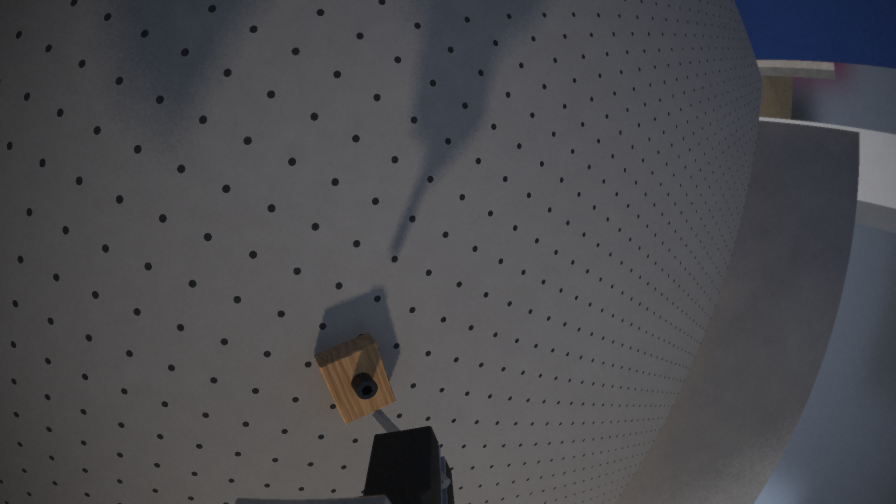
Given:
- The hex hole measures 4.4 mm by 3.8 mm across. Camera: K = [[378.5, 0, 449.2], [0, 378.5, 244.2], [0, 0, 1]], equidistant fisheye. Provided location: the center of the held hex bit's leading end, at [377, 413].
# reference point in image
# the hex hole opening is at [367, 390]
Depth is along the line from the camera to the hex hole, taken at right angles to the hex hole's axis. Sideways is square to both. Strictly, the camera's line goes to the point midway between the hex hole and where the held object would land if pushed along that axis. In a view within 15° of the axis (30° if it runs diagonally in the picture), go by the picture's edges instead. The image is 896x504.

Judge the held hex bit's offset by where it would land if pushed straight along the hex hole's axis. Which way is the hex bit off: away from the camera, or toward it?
away
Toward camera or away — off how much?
2.7 mm away from the camera.
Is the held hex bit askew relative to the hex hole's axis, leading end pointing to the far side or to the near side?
near side
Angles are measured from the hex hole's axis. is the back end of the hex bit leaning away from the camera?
yes
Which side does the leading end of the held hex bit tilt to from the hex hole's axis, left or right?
left
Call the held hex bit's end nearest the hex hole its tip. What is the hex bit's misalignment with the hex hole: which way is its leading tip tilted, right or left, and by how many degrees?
Left, 5.3 degrees
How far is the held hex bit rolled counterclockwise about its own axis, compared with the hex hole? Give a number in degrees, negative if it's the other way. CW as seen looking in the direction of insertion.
+8.7
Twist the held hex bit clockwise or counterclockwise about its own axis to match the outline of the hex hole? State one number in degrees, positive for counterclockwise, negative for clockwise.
-8.7
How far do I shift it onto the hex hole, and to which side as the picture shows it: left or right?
1.8 mm to the right
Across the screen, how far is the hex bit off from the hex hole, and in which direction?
1.8 mm to the left
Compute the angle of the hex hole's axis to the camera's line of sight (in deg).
39.0 degrees
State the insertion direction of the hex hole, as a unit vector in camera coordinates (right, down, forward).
[-0.53, -0.21, 0.82]
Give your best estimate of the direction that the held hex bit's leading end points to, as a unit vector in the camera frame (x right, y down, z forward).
[-0.61, -0.21, 0.76]
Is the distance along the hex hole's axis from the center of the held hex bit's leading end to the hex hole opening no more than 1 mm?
no
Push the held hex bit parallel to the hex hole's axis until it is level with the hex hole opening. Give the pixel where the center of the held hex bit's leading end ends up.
[366, 398]
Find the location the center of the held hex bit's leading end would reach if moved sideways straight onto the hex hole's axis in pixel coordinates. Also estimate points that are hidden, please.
[377, 405]
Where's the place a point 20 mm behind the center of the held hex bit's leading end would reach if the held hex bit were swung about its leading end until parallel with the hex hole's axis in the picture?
[403, 450]
